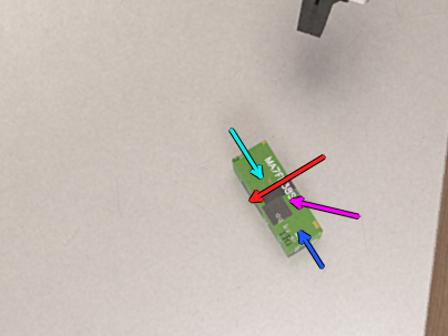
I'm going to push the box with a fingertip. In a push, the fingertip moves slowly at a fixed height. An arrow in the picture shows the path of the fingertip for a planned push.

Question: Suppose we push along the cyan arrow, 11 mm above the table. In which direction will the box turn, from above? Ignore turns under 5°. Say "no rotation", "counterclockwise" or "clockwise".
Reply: no rotation
